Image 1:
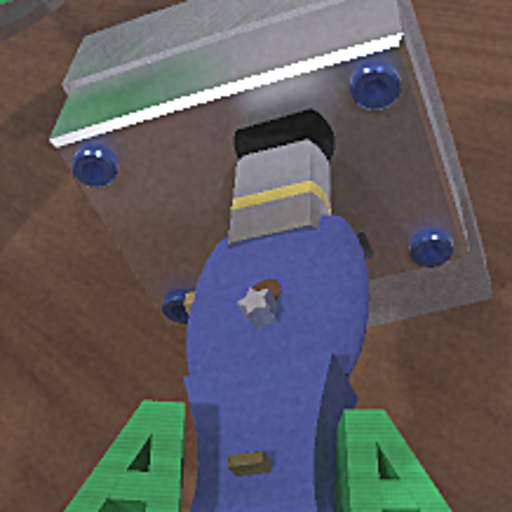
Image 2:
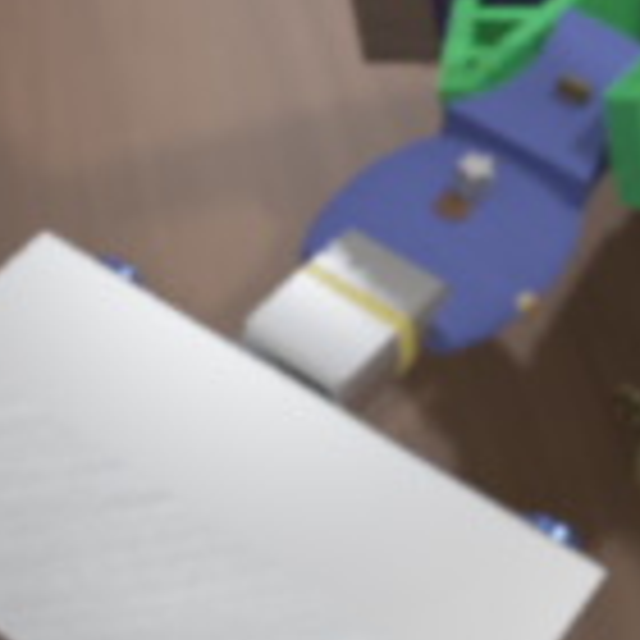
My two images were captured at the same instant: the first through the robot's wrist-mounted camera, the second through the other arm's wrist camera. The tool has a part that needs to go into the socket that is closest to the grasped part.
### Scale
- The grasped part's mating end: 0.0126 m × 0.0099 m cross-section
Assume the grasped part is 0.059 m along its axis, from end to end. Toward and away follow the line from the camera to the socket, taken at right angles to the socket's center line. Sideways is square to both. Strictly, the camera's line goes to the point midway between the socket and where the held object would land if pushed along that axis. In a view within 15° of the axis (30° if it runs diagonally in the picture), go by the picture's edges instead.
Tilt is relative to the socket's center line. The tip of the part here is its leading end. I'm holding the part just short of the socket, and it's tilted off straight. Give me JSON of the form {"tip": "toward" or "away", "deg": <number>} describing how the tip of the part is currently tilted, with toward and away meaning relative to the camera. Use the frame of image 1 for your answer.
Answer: {"tip": "toward", "deg": 4.5}

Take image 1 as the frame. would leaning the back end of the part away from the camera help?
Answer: no

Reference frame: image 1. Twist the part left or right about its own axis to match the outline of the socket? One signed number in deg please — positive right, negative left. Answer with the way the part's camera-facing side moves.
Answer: 0.0

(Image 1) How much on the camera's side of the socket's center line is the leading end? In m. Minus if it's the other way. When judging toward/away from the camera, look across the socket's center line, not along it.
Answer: 0.0004
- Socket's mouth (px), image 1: (284, 143)
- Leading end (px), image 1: (283, 164)
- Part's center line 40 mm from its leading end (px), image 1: (270, 421)
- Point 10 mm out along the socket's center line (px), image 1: (281, 188)
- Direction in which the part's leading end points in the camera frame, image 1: [0.04, -0.67, 0.75]
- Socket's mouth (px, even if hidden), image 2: (246, 428)
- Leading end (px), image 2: (282, 385)
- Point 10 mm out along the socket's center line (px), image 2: (316, 354)
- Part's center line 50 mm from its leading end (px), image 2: (576, 111)
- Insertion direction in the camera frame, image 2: [-0.58, 0.59, -0.56]
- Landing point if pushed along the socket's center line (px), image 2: (244, 425)
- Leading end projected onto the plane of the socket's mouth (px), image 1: (284, 141)
